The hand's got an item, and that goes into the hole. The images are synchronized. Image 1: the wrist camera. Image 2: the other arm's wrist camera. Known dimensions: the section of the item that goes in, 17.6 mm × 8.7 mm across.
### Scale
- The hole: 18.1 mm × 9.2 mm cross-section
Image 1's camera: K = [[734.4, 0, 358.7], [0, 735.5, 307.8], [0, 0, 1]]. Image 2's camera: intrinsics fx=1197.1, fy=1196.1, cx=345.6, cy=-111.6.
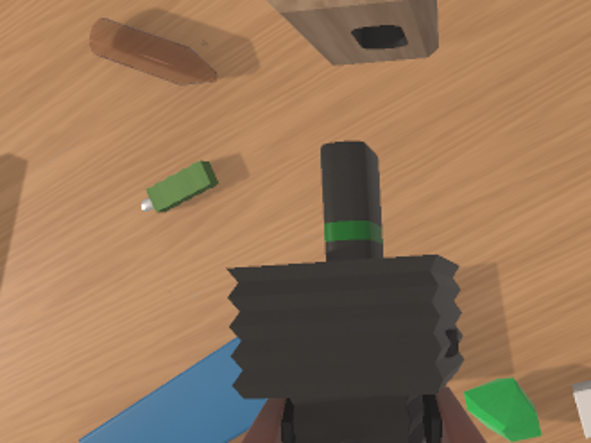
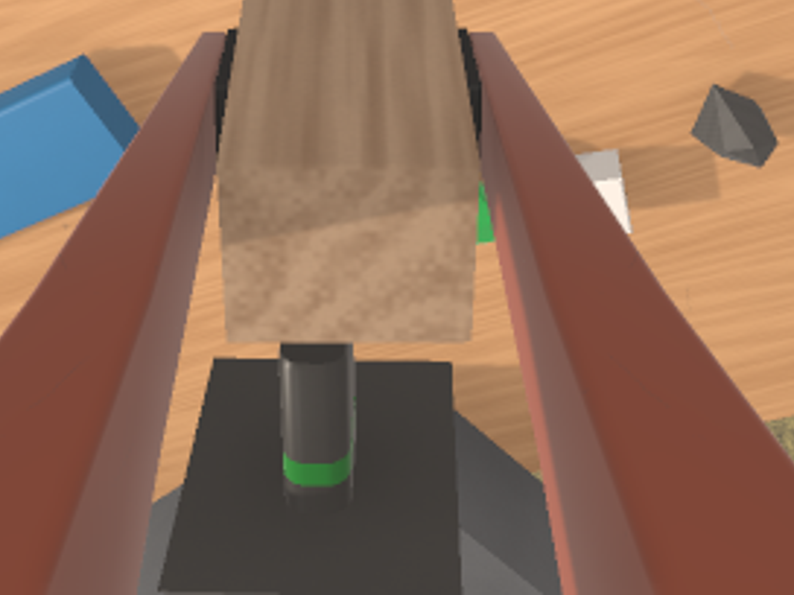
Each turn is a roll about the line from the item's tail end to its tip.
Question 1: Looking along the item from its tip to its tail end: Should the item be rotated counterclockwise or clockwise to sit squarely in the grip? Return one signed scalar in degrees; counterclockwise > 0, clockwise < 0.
13
